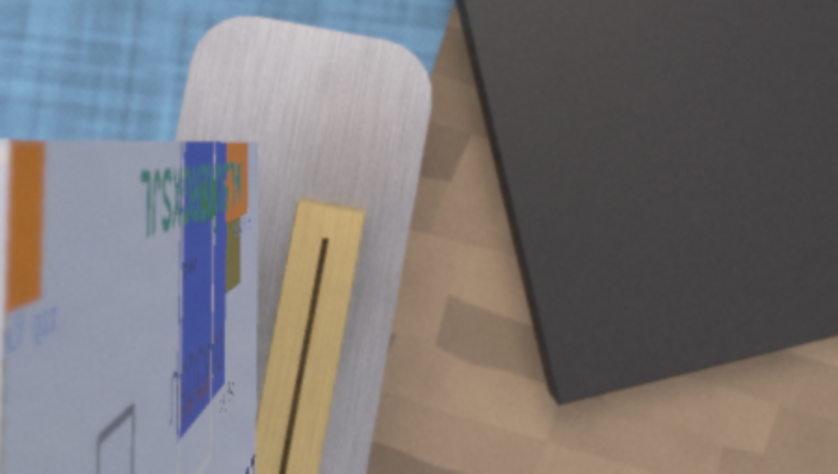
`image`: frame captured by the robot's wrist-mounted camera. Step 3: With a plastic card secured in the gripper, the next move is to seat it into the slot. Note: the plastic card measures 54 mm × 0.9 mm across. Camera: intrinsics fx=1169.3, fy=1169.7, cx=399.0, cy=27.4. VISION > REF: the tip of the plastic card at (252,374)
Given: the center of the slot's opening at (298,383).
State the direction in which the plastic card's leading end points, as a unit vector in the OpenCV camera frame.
[0.01, 0.10, 1.00]
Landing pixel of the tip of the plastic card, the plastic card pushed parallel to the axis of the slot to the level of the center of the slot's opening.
(291,284)
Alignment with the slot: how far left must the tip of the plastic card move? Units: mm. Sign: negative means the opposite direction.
-1.5
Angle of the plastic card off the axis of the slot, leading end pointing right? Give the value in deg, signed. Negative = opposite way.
3
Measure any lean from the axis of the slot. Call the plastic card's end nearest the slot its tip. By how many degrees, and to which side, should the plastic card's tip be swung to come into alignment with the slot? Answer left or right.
3 degrees, left
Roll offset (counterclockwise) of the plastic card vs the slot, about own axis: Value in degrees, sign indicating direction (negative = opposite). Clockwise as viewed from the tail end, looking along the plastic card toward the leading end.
10
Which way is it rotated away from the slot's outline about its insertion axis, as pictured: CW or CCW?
CCW
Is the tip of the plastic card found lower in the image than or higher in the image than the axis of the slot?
Higher
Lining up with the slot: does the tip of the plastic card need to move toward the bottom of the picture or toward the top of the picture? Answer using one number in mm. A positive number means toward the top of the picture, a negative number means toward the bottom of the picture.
-18.1
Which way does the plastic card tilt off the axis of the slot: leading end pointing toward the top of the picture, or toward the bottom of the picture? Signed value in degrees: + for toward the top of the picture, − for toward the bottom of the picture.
0
